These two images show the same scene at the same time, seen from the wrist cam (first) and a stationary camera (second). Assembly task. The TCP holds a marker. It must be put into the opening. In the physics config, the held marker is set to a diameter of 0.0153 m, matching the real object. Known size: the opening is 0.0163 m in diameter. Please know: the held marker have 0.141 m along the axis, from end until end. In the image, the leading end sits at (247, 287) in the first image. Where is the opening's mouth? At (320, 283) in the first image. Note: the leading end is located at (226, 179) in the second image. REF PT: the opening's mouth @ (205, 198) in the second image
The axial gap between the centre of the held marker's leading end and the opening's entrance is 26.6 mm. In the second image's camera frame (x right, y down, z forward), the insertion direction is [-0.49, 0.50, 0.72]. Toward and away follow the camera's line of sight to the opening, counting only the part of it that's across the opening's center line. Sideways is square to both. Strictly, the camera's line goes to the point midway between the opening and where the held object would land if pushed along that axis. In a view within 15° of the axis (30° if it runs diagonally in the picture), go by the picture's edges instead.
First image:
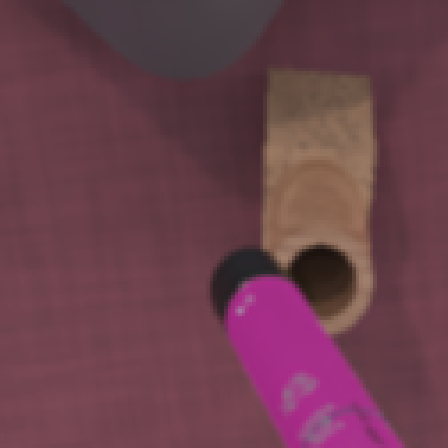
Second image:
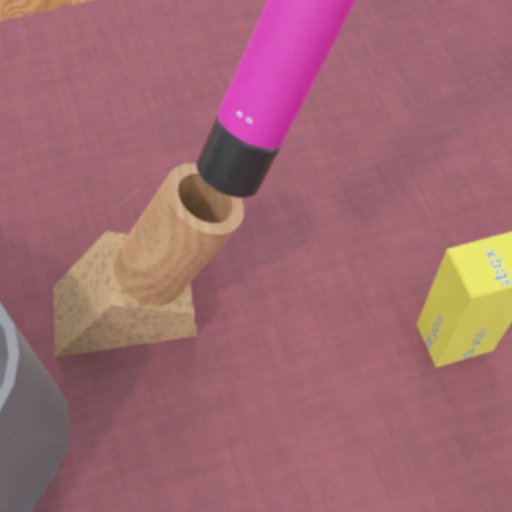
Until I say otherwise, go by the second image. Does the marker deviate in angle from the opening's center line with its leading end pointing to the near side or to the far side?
Near side
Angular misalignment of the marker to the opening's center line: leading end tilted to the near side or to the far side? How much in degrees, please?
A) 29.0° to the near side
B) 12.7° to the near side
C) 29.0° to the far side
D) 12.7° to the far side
B
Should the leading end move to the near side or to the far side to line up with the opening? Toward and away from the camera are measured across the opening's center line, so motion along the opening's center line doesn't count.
Far side
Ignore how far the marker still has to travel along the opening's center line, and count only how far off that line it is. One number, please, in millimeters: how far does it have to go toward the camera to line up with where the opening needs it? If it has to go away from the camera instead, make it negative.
-18.4 mm
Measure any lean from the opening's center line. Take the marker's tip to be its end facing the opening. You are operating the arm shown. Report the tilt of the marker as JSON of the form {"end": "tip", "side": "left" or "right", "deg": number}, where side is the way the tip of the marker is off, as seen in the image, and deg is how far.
{"end": "tip", "side": "right", "deg": 10.4}
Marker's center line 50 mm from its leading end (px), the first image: (326, 420)
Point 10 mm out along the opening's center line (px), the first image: (321, 304)
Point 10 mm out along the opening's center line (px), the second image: (222, 176)
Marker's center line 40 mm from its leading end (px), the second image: (303, 17)
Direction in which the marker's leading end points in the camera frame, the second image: [-0.41, 0.72, 0.56]
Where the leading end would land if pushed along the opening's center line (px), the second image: (178, 241)
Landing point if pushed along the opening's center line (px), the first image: (250, 230)
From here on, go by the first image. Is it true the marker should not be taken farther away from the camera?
No
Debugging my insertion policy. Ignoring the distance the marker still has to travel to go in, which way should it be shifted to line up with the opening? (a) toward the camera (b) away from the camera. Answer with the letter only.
b
